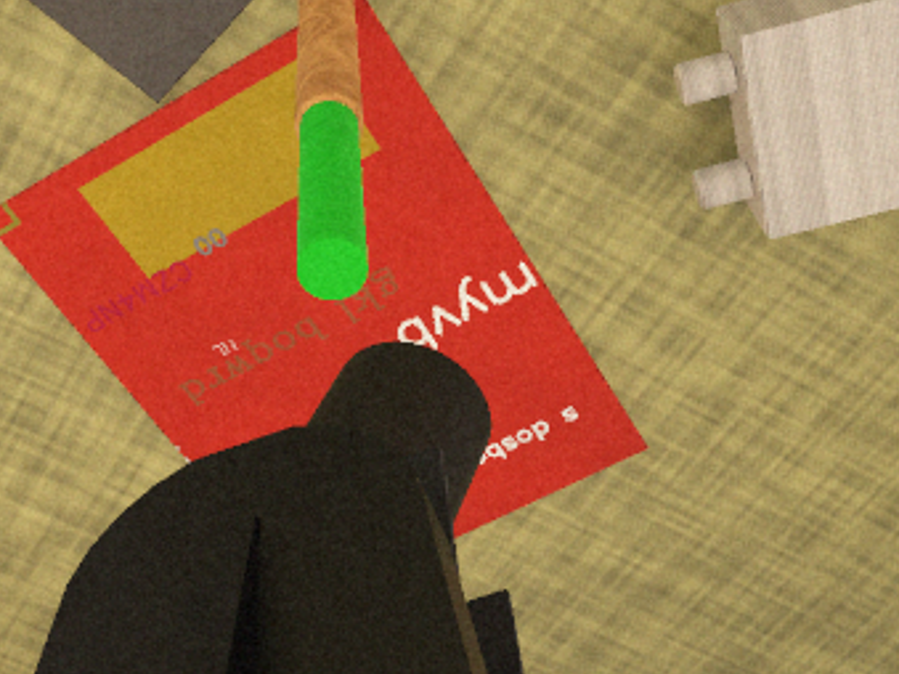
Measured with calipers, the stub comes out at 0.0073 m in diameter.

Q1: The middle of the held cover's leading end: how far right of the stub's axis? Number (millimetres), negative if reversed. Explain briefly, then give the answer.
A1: Leading end at (412,409), stub at (332,269)
Gap along the axis ≈ 27.9 mm
Pushed straight on, it lands at (395,243)
Its miss has a component of 64.3 px right
Scale that way ≈ 9.95 px/mm
Offset = 64.3 / 9.95 = 6.5 mm
So: 6.5
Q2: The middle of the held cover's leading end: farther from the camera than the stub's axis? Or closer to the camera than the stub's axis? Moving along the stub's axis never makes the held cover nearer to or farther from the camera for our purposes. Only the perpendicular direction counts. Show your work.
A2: Leading end at (412,409), stub at (332,269)
Gap along the axis ≈ 27.9 mm
Pushed straight on, it lands at (395,243)
Its miss has a component of 21.8 px closer to the camera
Scale that way ≈ 8.65 px/mm
Offset = 21.8 / 8.65 = 2.5 mm
So: closer
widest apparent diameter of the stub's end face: 72 px
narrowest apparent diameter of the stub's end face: 62 px
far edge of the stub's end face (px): (334,300)
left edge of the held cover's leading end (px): (336,397)
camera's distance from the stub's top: 13.6 cm
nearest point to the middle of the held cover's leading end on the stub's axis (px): (336,438)
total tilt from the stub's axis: 21°
